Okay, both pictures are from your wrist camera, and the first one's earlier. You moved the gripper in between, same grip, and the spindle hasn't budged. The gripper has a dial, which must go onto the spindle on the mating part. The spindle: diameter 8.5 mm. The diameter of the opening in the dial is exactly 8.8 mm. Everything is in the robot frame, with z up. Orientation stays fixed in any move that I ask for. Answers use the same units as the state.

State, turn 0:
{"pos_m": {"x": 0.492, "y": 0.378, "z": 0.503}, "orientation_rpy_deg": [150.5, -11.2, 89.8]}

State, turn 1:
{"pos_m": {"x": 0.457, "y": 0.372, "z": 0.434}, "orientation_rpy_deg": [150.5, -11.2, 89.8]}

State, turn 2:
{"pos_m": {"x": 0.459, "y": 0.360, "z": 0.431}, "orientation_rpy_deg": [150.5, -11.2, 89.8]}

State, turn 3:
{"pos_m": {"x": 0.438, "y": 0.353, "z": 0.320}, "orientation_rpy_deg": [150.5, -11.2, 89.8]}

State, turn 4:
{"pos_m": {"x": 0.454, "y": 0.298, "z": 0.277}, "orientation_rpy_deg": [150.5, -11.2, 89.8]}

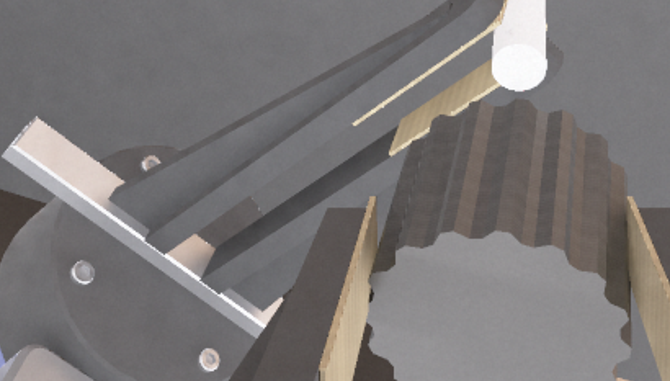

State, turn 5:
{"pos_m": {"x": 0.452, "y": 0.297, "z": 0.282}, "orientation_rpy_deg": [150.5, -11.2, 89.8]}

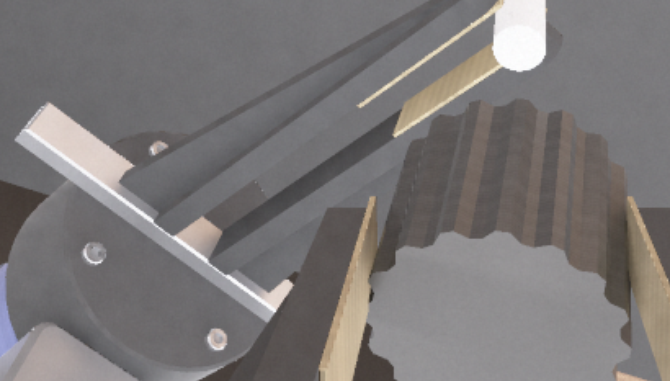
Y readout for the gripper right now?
0.297
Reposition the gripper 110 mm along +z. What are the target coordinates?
{"x": 0.452, "y": 0.297, "z": 0.392}
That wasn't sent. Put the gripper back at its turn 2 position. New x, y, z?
{"x": 0.459, "y": 0.360, "z": 0.431}
